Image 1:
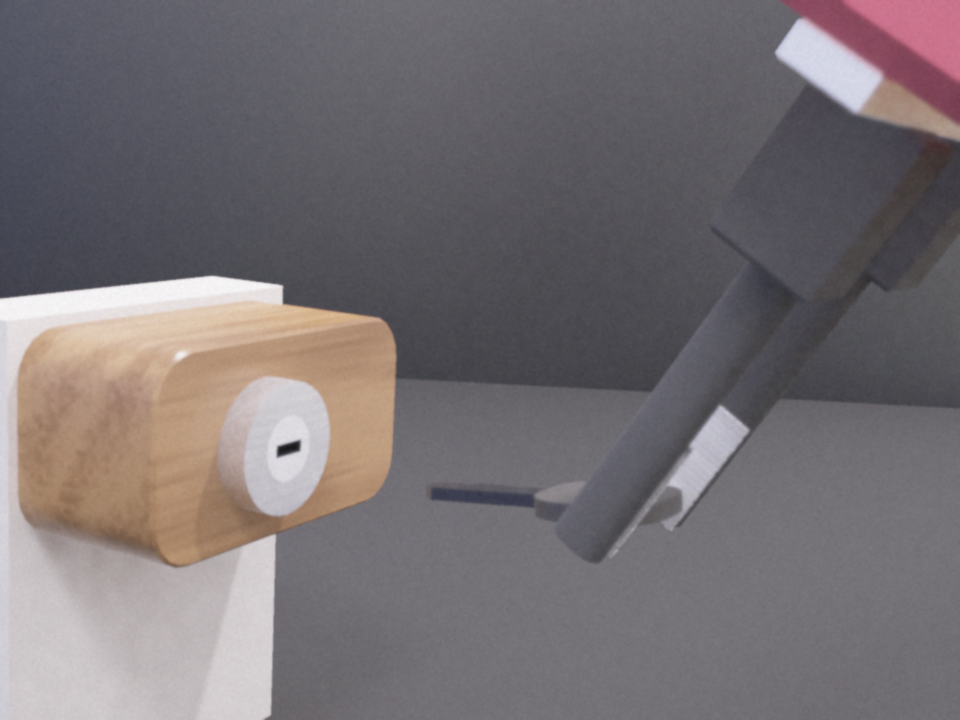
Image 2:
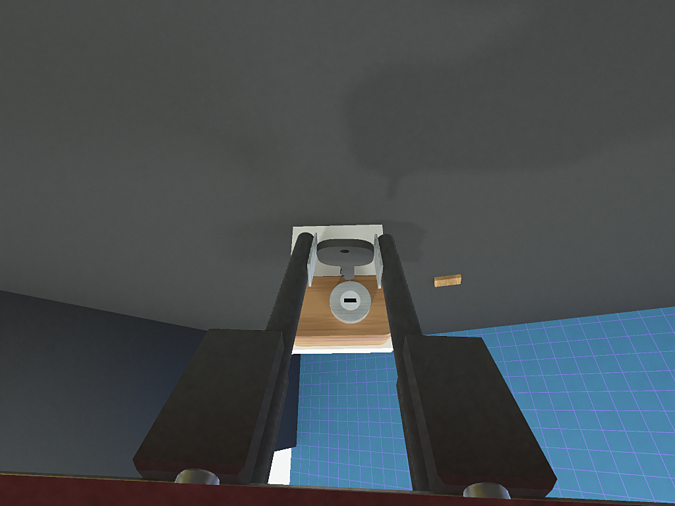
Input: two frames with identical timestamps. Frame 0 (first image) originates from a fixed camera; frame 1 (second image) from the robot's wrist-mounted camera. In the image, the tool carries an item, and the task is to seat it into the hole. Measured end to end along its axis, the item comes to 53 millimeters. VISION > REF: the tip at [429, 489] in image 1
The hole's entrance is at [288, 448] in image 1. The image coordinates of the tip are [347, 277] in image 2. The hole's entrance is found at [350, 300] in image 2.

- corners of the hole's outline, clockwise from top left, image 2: [344, 298], [356, 298], [356, 302], [344, 302]
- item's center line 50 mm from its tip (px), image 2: [344, 245]
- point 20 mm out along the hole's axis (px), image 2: [350, 290]
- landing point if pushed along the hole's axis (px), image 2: [347, 296]
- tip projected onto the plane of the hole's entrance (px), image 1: [294, 460]
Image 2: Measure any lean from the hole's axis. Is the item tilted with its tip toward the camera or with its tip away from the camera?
It's tilted 6.5° with its tip away from the camera.
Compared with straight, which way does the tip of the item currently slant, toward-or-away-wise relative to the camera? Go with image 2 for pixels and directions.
Away from the camera
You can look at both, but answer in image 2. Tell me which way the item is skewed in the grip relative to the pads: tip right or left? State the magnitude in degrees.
right, 2.2°
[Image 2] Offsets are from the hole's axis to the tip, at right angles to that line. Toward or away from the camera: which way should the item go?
Toward the camera
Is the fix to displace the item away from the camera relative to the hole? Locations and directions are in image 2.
No
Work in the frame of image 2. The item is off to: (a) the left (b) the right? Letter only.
a
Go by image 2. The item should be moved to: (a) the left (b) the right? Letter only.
b
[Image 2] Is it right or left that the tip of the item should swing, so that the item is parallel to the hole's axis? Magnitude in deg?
left, 1.4°
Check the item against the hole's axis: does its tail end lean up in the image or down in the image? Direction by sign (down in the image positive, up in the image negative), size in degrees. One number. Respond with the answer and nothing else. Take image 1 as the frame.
-6.7
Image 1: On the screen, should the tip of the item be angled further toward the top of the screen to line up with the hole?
Yes
